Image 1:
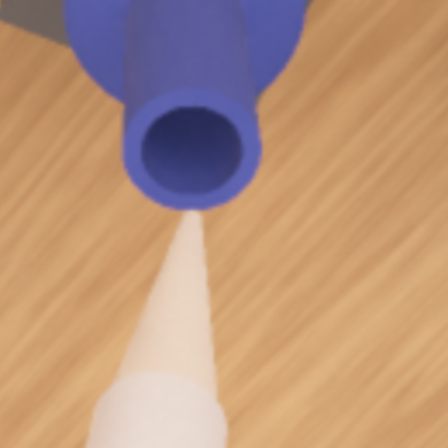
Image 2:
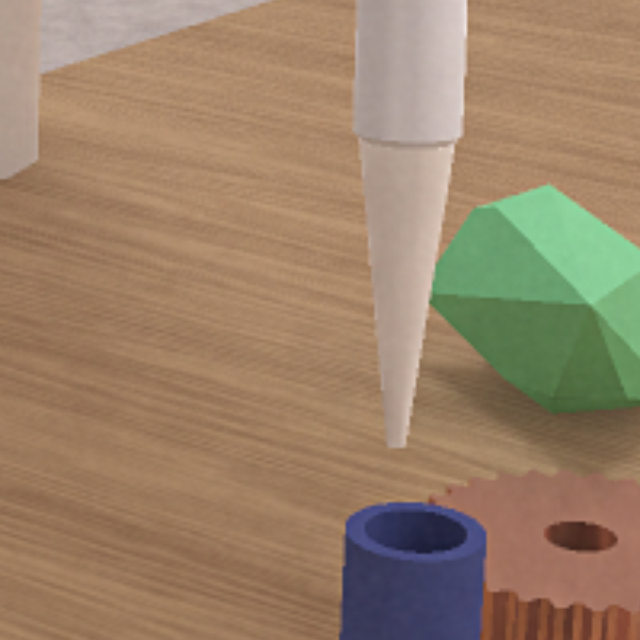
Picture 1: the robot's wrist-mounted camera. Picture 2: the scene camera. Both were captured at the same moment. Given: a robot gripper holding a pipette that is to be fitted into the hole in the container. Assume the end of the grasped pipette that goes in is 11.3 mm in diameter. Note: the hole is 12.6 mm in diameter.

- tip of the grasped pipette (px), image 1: (191, 218)
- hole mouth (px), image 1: (191, 151)
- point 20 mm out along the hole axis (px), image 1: (196, 237)
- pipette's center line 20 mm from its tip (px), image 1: (176, 316)
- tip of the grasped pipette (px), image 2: (395, 445)
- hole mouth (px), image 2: (415, 531)
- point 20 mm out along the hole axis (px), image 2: (424, 377)
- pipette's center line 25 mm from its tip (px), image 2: (403, 243)
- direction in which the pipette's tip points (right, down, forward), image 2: [-0.01, 0.99, 0.17]
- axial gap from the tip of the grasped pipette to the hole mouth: 11.1 mm
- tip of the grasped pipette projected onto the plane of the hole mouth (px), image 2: (391, 529)
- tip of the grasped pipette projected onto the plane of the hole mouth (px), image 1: (189, 172)

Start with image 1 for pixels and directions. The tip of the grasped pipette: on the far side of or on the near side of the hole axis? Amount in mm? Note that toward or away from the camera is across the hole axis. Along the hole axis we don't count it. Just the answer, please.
far side, 2.9 mm

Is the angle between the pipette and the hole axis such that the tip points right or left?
right

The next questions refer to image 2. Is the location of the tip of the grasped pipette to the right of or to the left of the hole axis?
left

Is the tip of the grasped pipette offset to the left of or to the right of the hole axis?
left
